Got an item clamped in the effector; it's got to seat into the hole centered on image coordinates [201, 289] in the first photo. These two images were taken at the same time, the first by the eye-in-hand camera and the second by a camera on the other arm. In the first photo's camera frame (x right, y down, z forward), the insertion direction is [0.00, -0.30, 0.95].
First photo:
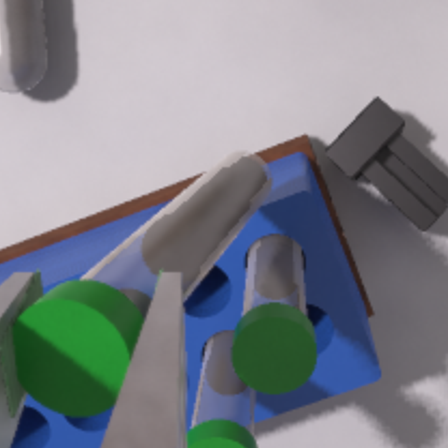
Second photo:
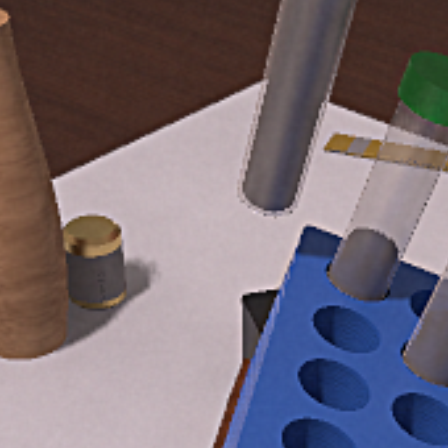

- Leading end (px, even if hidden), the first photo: (243, 179)
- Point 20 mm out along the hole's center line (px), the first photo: (195, 315)
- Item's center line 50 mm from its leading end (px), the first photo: (193, 230)
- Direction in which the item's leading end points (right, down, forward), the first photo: [0.20, -0.29, 0.94]
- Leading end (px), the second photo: (267, 196)
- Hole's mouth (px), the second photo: (347, 329)
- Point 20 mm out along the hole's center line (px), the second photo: (373, 270)
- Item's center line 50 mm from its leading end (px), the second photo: (307, 43)
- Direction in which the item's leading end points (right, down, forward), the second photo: [-0.26, 0.59, 0.77]
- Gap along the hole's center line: 12.6 mm
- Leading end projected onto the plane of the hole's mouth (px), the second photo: (254, 234)
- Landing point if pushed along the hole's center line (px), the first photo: (245, 168)
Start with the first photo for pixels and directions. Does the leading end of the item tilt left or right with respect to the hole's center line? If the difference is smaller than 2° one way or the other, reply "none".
Right
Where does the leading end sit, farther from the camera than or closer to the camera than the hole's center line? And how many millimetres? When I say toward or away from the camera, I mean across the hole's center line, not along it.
Closer, 41.9 mm
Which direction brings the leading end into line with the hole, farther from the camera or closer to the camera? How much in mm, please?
Farther, 41.9 mm
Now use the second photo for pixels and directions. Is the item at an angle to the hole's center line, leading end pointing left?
No
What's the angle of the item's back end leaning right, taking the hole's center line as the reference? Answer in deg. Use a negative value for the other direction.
-4
